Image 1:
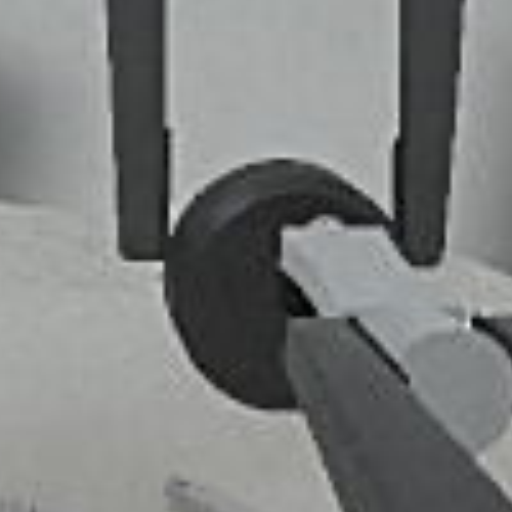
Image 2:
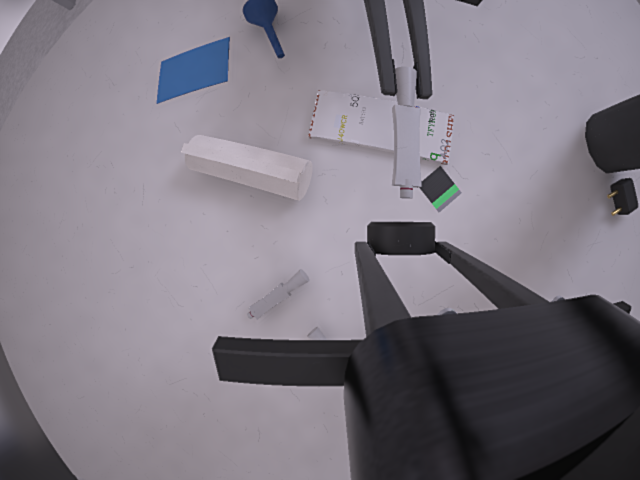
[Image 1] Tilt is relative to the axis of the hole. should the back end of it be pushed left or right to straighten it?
right
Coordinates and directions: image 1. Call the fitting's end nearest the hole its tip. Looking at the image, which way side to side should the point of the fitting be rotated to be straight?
Left
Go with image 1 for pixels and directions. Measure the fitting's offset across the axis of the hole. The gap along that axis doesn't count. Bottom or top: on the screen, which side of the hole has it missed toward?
top
